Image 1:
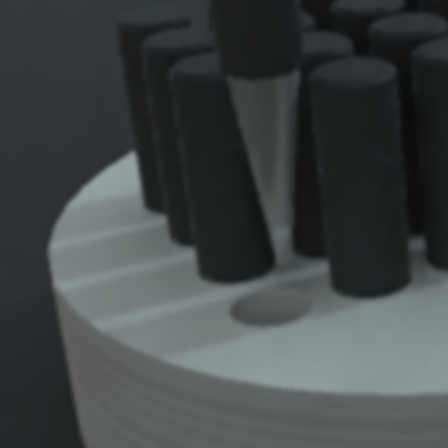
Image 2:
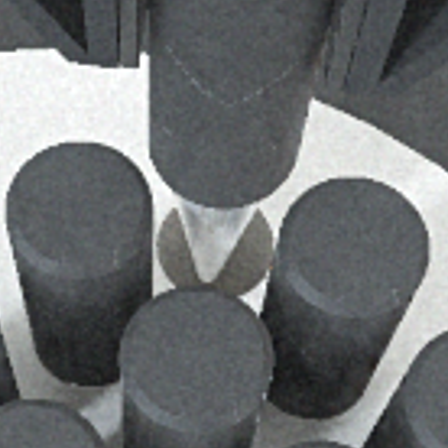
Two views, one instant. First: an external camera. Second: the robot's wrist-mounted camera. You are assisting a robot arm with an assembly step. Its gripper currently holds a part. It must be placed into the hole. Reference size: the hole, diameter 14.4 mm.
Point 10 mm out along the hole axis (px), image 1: [265, 254]
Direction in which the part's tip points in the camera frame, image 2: [0.03, 0.29, 0.96]
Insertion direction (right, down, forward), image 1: [0.09, 0.91, 0.42]
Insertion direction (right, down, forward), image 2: [0.03, 0.29, 0.96]
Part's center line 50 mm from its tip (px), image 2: [232, 64]
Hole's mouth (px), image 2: [215, 246]
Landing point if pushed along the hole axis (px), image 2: [205, 290]
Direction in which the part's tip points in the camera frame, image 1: [0.09, 0.91, 0.42]

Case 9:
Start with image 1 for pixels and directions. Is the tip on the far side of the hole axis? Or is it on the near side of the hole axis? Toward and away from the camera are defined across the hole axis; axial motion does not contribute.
Far side

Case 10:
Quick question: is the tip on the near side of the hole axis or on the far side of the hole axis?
Far side
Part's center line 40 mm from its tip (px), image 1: [258, 36]
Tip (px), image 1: [284, 260]
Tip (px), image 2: [207, 272]
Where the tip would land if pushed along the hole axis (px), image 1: [287, 292]
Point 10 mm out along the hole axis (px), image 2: [219, 214]
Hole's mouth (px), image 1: [271, 307]

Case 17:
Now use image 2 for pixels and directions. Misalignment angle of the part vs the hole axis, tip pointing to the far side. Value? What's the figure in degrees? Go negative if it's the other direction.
0

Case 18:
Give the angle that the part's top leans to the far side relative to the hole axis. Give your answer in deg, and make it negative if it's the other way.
0
